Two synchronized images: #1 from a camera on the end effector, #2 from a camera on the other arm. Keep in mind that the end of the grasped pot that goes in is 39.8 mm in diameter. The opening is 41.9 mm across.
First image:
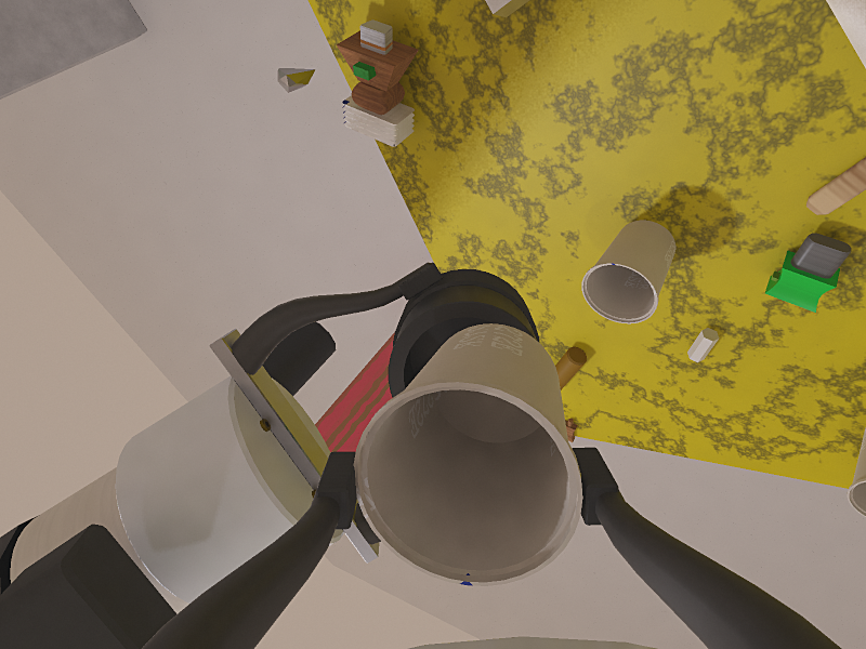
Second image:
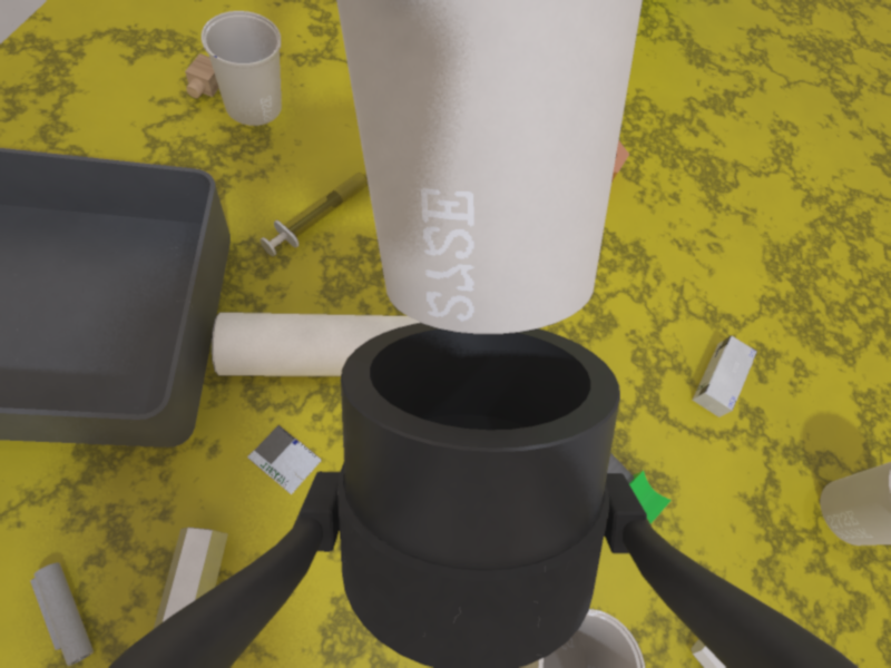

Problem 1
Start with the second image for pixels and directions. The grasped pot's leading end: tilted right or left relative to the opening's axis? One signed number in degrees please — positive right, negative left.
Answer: 4
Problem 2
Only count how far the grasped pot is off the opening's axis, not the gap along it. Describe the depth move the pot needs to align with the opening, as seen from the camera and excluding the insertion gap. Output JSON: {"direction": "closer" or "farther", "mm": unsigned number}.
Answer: {"direction": "closer", "mm": 8.9}
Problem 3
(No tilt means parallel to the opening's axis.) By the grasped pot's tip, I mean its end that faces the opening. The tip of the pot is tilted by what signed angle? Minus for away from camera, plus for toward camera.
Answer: -8°
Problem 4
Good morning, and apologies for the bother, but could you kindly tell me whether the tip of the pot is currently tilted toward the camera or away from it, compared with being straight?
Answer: Away
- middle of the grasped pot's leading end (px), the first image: (492, 385)
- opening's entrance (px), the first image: (465, 377)
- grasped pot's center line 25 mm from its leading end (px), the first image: (482, 422)
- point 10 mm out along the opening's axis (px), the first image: (465, 389)
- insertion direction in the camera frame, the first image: [0.05, -0.28, 0.96]
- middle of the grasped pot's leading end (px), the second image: (488, 280)
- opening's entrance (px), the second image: (479, 369)
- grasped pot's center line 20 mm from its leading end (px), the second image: (488, 178)
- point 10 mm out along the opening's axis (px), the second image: (482, 321)
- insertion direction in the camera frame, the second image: [-0.03, 0.92, 0.40]
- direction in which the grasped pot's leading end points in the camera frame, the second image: [0.04, 0.85, 0.52]
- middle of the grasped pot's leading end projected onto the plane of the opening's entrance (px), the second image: (484, 350)
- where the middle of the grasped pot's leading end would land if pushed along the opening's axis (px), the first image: (490, 368)
